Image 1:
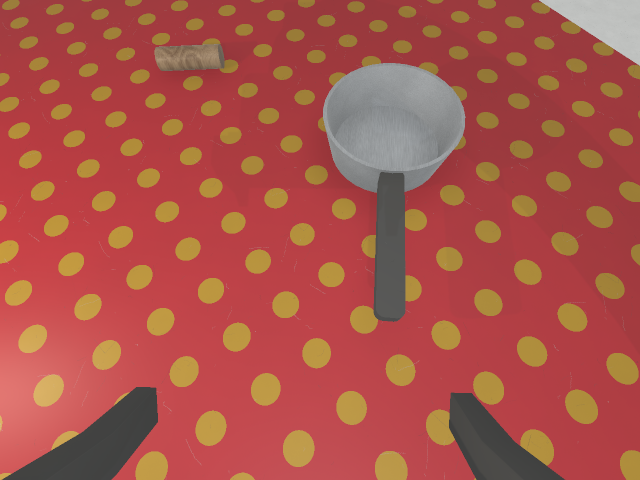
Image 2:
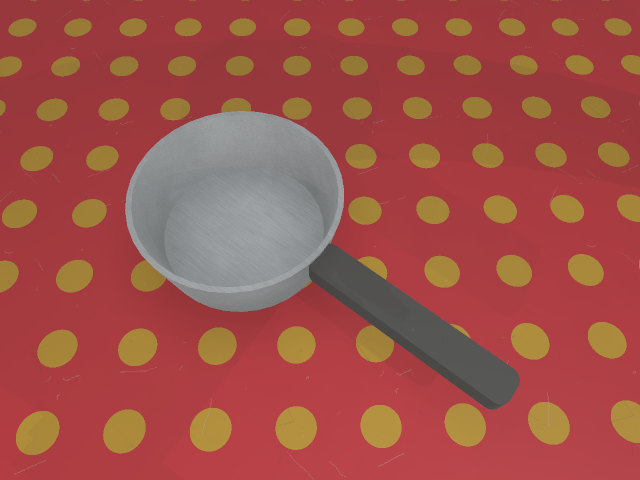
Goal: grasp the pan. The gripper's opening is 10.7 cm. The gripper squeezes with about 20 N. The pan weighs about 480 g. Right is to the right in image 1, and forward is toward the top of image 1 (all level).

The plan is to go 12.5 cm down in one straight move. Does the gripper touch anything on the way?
No.
